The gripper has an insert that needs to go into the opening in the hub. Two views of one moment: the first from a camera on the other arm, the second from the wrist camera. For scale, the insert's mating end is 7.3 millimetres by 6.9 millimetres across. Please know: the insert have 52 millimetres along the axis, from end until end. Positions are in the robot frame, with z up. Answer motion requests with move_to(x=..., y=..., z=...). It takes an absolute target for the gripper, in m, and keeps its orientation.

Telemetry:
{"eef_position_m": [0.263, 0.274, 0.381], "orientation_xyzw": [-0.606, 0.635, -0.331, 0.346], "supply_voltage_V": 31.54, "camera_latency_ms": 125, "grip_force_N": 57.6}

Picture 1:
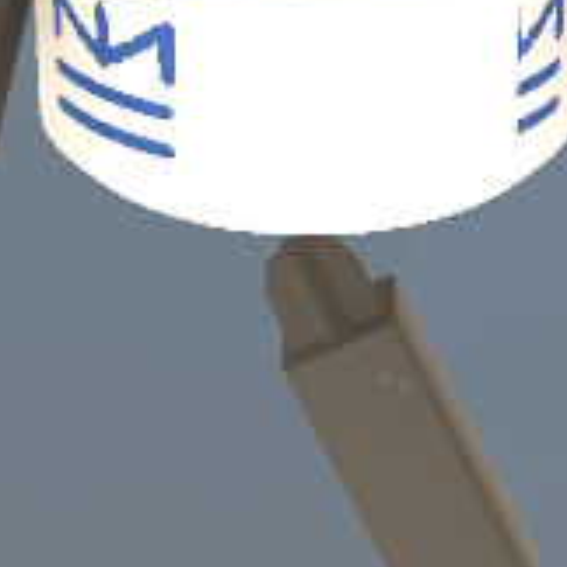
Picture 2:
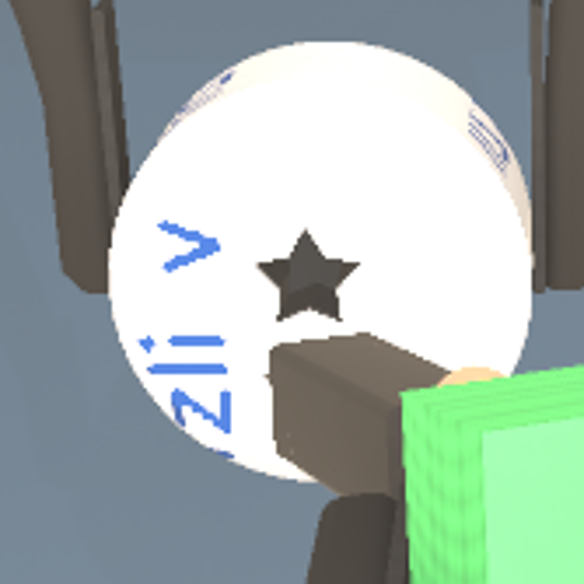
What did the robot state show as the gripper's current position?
[0.263, 0.274, 0.381]
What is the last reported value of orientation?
[-0.606, 0.635, -0.331, 0.346]
